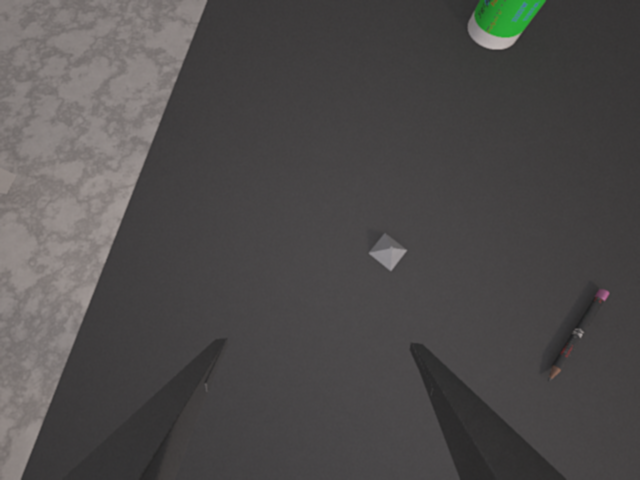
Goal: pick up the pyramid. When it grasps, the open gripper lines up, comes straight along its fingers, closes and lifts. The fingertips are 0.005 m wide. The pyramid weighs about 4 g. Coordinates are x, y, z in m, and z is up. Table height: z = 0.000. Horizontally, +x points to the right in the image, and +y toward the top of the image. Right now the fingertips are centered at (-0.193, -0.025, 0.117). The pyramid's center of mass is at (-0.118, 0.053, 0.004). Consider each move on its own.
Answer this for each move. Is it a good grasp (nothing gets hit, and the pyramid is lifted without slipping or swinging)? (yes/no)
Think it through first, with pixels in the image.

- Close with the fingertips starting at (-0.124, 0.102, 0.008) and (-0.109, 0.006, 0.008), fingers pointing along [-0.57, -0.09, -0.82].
Open fingertips: (381, 205) and (402, 295)
Their height above the table: 0.008 m
Way in: clear.
The fingers overlap it by 0.005 m from their tips.
They meet a corner or a slope.
That's too steep for friction to hold.
Answer: no

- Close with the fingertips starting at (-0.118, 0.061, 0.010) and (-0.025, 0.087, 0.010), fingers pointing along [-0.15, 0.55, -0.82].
Open fingertips: (389, 241) and (475, 218)
Their height above the table: 0.010 m
Way in: a finger hits the pyramid at (390, 245).
Answer: no
